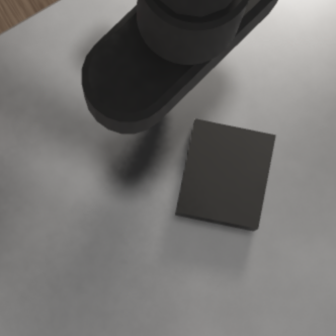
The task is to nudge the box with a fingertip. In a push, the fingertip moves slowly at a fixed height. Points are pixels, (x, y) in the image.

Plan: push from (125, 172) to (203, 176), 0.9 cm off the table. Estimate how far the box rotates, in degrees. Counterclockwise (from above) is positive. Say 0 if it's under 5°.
0
